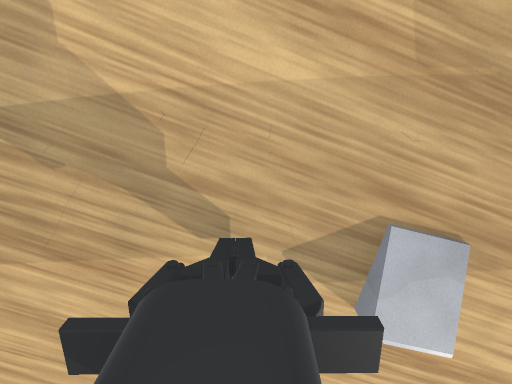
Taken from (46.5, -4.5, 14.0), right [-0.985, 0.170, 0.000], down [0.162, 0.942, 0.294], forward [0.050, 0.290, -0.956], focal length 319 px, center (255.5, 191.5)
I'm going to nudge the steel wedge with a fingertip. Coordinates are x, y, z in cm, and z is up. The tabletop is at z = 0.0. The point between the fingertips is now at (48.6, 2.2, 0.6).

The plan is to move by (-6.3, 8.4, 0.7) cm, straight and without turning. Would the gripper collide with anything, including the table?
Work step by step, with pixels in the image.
Path of the gripper's tip: (235, 248) to (388, 383)
Height above the table: 0.6 cm to 1.3 cm
Nothing is in the way.
Answer: No

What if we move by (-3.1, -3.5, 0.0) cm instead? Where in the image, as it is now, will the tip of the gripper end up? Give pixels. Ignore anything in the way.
(292, 164)

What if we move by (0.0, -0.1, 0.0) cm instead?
(235, 246)
